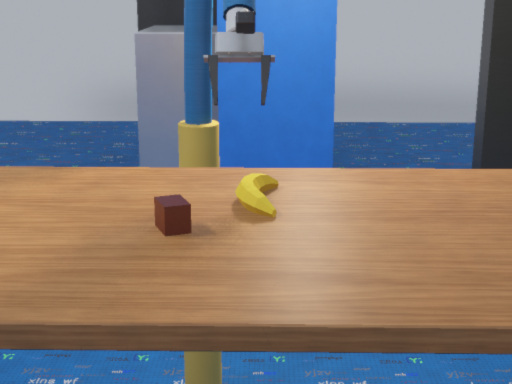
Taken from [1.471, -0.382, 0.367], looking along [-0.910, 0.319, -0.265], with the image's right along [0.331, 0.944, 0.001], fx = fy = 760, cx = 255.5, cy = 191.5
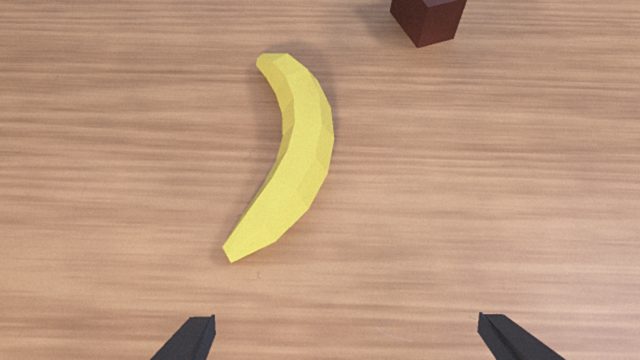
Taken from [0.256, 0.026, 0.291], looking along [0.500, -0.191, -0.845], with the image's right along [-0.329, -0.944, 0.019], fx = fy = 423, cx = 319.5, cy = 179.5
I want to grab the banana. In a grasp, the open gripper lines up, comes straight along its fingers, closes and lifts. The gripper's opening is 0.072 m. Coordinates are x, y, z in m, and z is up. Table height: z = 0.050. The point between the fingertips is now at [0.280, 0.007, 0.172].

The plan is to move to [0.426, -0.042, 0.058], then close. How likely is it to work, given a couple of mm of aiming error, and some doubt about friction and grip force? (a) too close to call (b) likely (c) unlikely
b

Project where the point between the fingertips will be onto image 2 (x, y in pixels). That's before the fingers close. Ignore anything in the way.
[325, 137]

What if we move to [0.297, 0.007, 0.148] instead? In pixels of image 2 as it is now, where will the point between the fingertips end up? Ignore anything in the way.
[324, 293]

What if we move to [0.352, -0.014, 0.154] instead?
[329, 142]
